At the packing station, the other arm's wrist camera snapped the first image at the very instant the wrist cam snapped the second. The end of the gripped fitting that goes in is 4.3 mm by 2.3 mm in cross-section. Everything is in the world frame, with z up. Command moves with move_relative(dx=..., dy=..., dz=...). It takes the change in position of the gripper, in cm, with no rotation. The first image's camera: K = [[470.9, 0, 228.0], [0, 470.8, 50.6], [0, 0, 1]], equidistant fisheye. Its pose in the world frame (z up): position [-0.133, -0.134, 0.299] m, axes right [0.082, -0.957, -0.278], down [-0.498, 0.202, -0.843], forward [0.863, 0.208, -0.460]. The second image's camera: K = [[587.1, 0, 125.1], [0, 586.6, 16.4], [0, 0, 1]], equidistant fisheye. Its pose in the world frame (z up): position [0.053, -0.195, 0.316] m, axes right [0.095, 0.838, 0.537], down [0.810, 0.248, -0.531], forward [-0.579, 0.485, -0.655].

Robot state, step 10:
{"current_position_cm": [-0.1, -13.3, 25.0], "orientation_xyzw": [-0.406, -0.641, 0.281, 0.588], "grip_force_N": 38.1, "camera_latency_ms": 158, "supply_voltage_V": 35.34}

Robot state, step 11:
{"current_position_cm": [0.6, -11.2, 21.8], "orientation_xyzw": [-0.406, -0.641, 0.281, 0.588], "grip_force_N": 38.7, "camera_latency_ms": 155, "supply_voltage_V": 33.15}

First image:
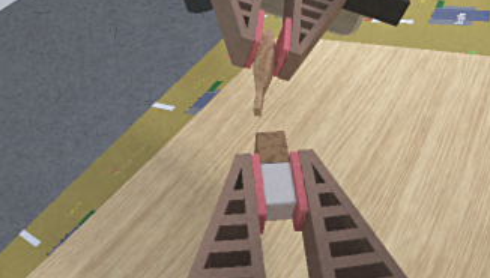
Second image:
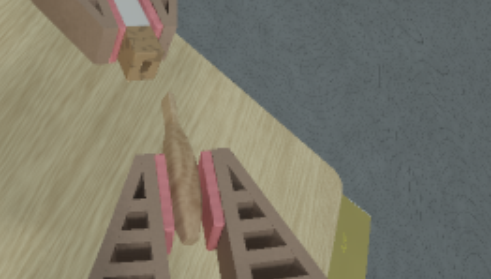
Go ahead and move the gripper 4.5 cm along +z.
move_relative(dx=0.0, dy=0.0, dz=4.5)
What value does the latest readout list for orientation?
[-0.406, -0.641, 0.281, 0.588]
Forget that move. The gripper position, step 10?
[-0.1, -13.3, 25.0]
